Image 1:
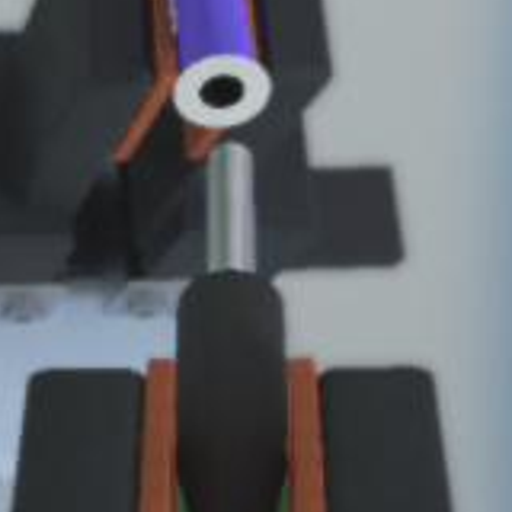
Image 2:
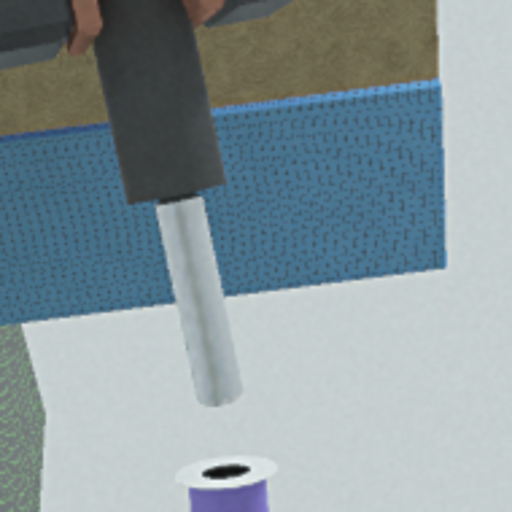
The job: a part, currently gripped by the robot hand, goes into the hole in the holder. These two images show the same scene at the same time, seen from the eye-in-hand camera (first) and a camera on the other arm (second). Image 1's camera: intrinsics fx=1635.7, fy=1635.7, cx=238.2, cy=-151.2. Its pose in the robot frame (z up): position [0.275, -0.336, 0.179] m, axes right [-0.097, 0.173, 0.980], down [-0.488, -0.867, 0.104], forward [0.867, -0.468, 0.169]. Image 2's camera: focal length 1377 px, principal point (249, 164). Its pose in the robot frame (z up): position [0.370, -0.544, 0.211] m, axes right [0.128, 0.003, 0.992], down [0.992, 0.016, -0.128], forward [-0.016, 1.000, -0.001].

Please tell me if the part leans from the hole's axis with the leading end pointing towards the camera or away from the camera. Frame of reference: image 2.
towards
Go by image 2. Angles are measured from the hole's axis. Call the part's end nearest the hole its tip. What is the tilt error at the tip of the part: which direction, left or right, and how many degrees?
Right, 6.6°
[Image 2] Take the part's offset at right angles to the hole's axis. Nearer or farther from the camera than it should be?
nearer
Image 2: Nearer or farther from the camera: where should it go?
farther
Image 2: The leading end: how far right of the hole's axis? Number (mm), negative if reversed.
0.2
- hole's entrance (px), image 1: (222, 91)
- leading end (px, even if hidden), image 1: (229, 155)
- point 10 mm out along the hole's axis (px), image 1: (234, 171)
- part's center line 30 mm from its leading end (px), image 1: (231, 432)
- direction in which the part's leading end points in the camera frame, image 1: [-0.01, -0.51, 0.86]
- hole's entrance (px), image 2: (226, 472)
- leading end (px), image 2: (222, 402)
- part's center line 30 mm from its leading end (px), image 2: (146, 54)
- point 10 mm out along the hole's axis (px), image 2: (215, 357)
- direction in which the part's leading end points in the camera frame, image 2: [0.21, 0.98, 0.03]
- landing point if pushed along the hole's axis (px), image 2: (229, 477)
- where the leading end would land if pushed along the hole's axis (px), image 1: (222, 104)
